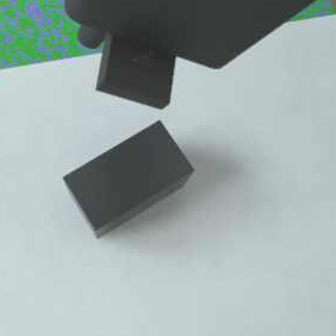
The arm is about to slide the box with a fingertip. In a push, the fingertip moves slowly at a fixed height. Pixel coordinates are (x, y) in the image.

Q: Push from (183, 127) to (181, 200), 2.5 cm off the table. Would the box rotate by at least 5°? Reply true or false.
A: true
